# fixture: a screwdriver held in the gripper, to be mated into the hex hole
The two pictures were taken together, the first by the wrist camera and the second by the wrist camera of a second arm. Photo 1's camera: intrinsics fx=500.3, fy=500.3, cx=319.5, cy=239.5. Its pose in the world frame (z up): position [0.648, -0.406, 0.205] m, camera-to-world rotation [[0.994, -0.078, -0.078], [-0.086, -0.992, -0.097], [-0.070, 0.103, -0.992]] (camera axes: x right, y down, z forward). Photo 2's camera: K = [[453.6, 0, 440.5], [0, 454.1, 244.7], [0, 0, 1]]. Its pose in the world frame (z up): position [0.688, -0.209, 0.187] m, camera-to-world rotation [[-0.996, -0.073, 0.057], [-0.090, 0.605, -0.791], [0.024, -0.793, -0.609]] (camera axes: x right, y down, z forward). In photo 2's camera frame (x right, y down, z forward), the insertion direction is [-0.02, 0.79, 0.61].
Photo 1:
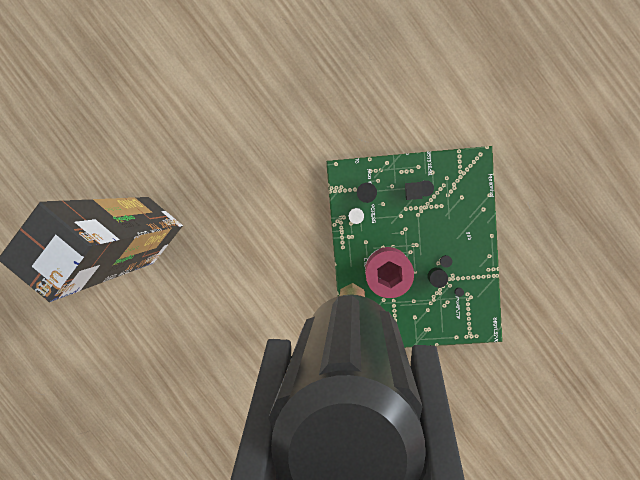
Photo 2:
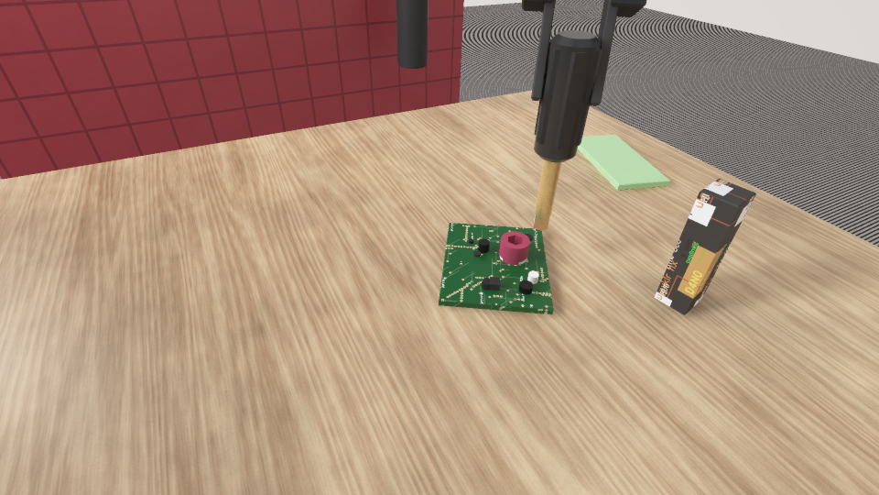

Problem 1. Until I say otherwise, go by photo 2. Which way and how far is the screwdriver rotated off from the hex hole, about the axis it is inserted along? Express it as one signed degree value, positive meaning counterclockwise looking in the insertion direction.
-6°
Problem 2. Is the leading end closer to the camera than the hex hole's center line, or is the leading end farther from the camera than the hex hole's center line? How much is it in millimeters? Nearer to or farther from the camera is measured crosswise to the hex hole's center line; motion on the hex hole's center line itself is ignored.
Farther, 8 mm
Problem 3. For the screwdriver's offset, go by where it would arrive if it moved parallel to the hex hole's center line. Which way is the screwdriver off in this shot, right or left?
It's off to the right.
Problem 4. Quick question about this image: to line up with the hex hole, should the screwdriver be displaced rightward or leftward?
It should be displaced leftward.
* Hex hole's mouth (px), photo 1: [389, 274]
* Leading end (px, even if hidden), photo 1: [352, 295]
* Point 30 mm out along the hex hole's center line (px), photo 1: [396, 291]
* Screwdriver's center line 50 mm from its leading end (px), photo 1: [350, 336]
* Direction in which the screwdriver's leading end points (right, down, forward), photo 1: [0.07, -0.10, 0.99]
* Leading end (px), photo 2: [540, 226]
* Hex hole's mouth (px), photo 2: [515, 239]
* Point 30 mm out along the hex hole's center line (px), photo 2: [521, 198]
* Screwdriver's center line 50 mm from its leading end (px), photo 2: [554, 153]
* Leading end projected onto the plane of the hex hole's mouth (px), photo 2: [538, 236]
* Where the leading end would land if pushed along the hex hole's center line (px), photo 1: [352, 291]
